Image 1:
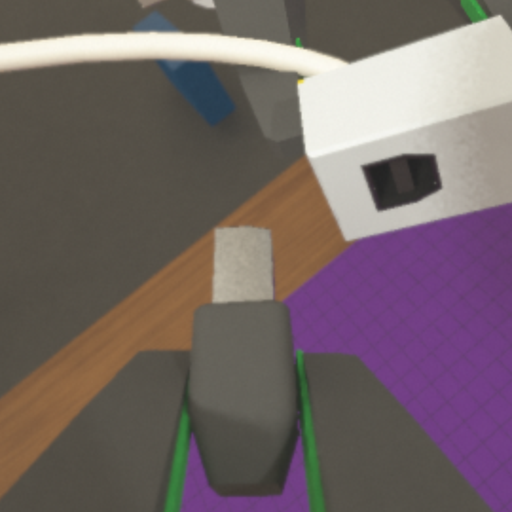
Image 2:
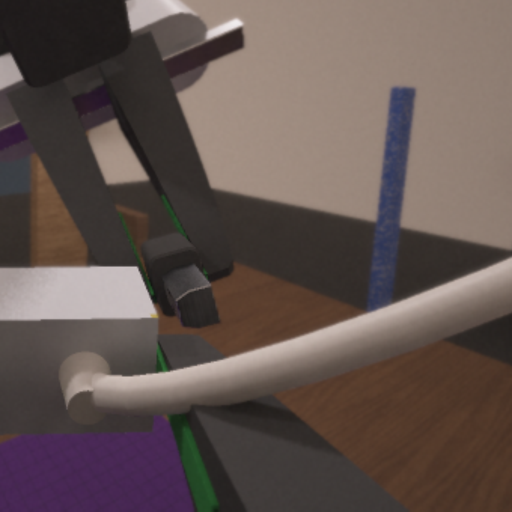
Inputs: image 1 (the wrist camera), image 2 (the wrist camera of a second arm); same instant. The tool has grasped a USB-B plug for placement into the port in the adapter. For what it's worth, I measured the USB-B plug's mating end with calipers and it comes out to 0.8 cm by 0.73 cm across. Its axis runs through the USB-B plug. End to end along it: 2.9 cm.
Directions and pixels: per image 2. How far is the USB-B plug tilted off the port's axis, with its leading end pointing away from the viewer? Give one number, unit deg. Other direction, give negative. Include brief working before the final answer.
Leading end at [197, 309]
20 mm back along its center line: [171, 269]
If it were straight, that would be at [169, 261]
The difference has a component of 8.5 px away from the viewer
At about 3.82 px/mm, that's 8.5 / 3.82 = 2.2 mm
Its tail end leans asin(2.2 / 20) = 6° that way, so its leading end points toward the viewer
Answer: -6
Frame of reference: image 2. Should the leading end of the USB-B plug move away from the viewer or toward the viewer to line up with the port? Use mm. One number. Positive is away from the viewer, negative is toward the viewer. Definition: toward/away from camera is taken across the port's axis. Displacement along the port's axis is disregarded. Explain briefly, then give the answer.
Image 2: leading end at [197, 309], port at [78, 311]
Image 1: leading end at [245, 240], port at [403, 180]
Let g be the gap along the axis, d the offset away from image 2's camera, and s the offset to the right in image 2
s ≈ 21.1 mm
In image 2 it looks -1.7 mm out along the axis: 0.54 g - 0.81 d + 0.2 s = -1.7
In image 1 it looks 2.4 mm out along the axis: 0.75 g + 0.62 d - 0.22 s = 2.4
Solving: g = 2.2 mm, d = 8.7 mm
Answer: -8.7
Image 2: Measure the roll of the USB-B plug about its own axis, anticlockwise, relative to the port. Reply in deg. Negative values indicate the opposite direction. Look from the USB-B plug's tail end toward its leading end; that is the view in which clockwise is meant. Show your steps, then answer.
Across its leading end, its midline runs from [179, 314] to [216, 304]
Matched to the port, that would run from [178, 309] to [217, 309]
So it's rolled about 16° clockwise
Answer: -16
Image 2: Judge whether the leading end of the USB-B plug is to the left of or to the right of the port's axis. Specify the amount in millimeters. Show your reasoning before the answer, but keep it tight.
Leading end at [197, 309], port at [78, 311]
Gap along the axis ≈ 2.1 mm
Pushed straight in, it lands at [201, 315]
Its miss has a component of 114.8 px to the right
Scale that way ≈ 5.44 px/mm
Offset = 114.8 / 5.44 = 21.1 mm
Answer: Right, 21.1 mm
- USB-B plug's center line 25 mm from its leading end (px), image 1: [246, 442]
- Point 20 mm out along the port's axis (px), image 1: [447, 323]
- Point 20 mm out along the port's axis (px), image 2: [73, 261]
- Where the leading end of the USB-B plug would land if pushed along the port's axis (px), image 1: [245, 228]
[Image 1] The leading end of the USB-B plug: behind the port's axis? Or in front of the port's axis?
Behind
